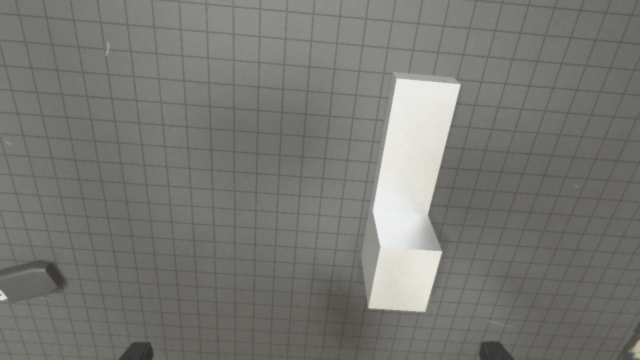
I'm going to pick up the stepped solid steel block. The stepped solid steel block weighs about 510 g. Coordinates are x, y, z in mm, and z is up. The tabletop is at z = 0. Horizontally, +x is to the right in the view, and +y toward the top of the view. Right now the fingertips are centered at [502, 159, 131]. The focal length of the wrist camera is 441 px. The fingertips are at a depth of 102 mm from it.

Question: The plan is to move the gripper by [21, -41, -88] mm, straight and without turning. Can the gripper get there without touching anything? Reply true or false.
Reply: true
